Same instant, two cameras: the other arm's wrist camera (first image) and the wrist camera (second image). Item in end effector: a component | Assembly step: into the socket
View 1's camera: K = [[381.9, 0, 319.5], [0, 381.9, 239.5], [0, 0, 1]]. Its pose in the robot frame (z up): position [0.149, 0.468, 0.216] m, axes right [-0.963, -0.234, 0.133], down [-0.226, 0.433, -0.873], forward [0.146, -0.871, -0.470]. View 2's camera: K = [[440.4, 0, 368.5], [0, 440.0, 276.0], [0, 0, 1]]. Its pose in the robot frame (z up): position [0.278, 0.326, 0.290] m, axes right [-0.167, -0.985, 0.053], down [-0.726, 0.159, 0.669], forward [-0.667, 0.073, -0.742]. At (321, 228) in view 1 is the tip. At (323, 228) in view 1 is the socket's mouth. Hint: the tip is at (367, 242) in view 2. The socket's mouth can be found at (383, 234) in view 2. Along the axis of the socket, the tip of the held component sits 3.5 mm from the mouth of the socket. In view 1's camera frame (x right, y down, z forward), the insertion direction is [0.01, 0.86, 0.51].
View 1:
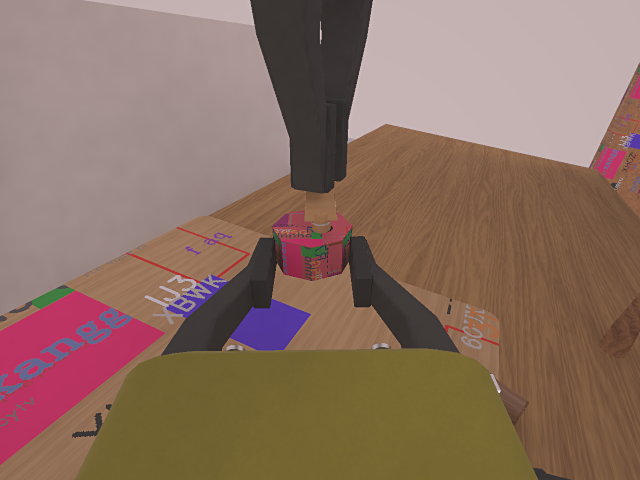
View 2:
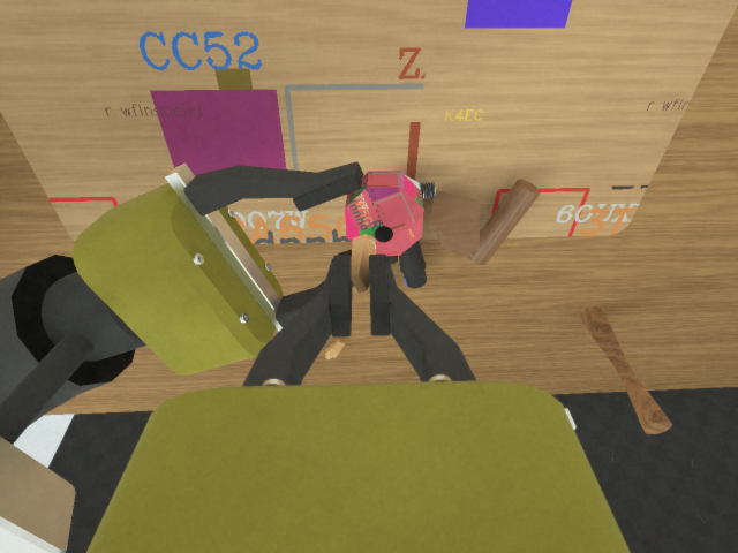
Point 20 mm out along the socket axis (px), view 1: (323, 181)
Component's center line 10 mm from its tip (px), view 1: (320, 205)
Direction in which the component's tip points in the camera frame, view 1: [0.03, 0.83, 0.56]
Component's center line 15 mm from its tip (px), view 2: (363, 263)
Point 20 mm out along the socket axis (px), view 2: (383, 261)
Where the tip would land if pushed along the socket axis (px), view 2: (367, 237)
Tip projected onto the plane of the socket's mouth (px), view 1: (321, 236)
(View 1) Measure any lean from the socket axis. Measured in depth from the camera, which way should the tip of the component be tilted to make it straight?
Toward the camera
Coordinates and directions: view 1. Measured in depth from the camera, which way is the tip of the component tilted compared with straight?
Away from the camera
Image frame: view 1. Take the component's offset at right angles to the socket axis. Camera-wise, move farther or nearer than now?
Farther
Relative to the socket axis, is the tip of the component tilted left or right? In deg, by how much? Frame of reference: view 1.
1 degree right
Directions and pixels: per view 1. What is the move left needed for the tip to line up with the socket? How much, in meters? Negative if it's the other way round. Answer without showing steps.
-0.001
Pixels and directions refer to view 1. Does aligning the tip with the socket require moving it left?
No
